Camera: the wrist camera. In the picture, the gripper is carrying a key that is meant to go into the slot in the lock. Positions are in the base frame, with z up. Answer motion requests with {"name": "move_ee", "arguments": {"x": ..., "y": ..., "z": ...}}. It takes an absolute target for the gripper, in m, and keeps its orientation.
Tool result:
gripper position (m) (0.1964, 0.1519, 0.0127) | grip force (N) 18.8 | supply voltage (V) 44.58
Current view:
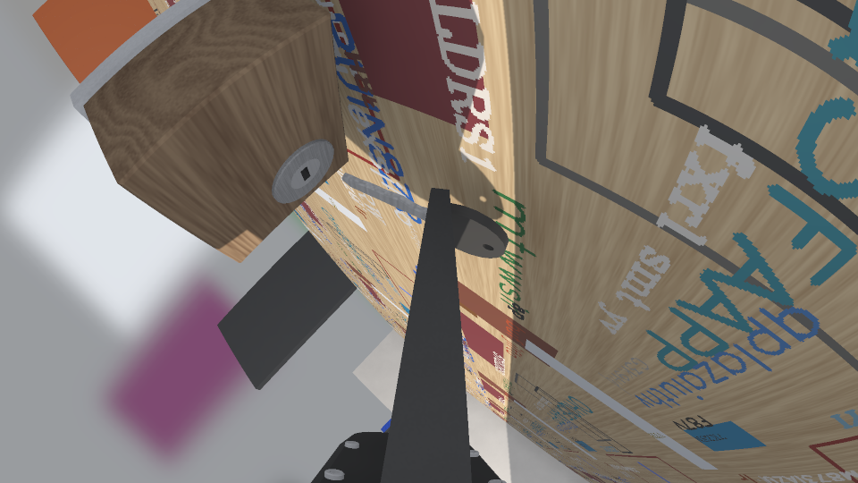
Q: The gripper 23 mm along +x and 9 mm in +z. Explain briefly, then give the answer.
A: Now at (0.1964, 0.1519, 0.0127)
Move by (0.0230, 0.0000, 0.0090)
x: 0.1964 + 0.0230 = 0.2194
y: 0.1519 + 0.0000 = 0.1519
z: 0.0127 + 0.0090 = 0.0217
Answer: {"name": "move_ee", "arguments": {"x": 0.2194, "y": 0.1519, "z": 0.0217}}
